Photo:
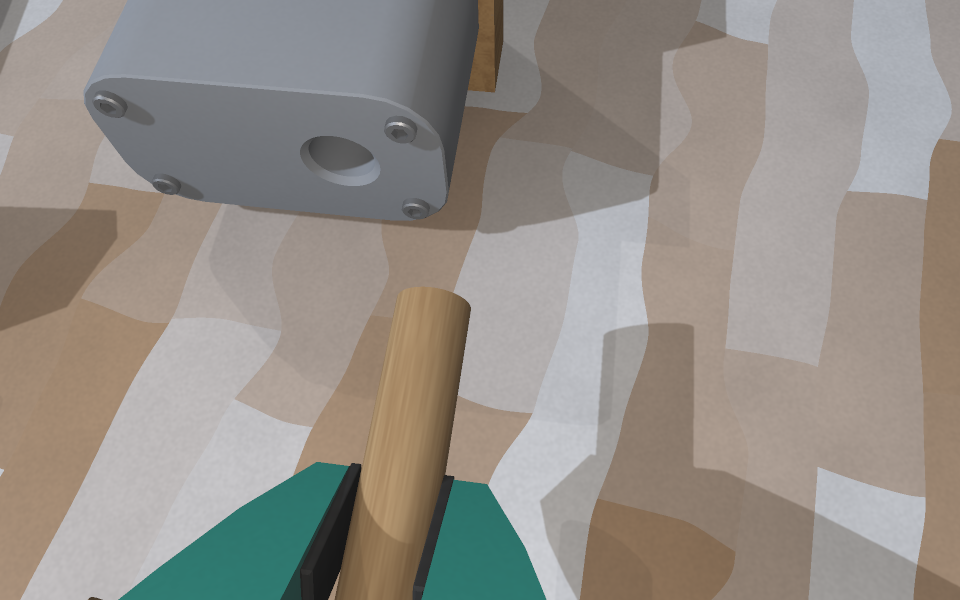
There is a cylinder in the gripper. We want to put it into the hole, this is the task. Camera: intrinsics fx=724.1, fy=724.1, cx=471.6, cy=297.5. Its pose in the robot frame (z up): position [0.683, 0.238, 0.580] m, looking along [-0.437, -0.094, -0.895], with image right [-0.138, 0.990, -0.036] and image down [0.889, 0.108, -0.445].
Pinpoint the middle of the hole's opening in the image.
[340, 162]
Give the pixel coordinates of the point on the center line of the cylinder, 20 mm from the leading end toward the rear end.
[405, 463]
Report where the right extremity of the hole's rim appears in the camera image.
[373, 170]
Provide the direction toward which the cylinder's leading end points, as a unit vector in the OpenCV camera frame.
[0.14, -0.89, 0.44]
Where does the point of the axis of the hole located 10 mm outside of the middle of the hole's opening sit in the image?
[325, 218]
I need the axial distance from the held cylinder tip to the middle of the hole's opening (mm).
24.5
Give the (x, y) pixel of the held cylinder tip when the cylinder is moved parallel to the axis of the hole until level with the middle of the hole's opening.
[462, 146]
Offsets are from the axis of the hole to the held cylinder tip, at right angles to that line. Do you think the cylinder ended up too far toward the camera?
Yes
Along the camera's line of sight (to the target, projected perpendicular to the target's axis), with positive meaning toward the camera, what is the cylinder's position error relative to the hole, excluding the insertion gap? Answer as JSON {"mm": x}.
{"mm": 10.8}
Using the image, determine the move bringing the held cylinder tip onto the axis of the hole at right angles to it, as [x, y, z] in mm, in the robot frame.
[0.0, -18.7, -6.2]
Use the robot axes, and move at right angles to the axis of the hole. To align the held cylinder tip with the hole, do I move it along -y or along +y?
-y
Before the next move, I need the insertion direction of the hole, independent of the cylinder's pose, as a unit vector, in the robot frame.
[-1.00, 0.00, 0.00]
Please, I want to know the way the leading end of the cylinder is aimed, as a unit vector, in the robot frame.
[-1.00, 0.00, 0.00]
